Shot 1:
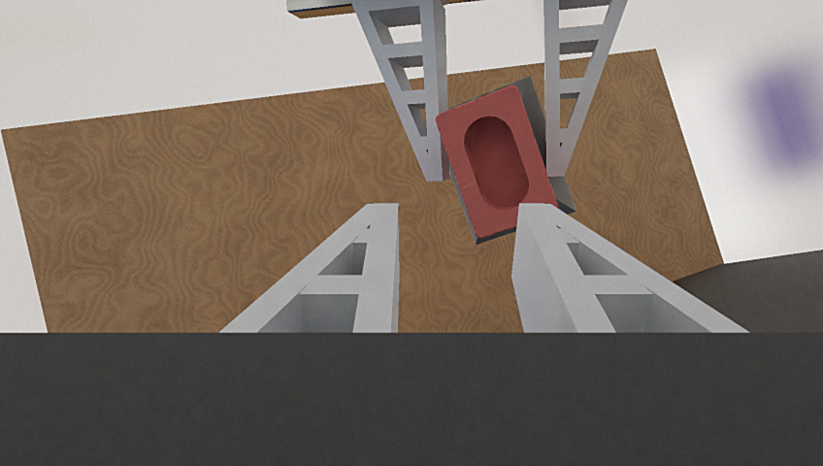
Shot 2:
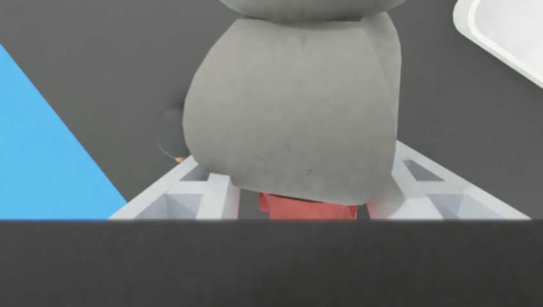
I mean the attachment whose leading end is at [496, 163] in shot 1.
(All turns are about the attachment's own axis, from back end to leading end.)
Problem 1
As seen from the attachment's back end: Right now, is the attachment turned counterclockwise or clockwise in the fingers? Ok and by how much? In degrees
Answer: clockwise, 17.6°
